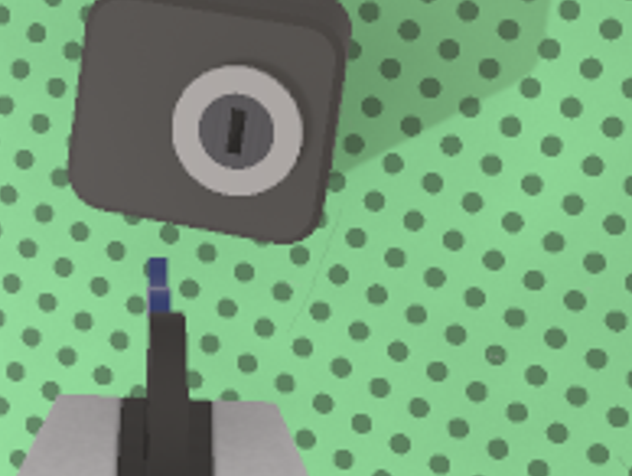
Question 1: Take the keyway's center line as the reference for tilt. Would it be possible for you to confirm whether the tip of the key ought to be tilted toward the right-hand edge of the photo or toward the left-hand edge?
It ought to be tilted toward the right-hand edge.
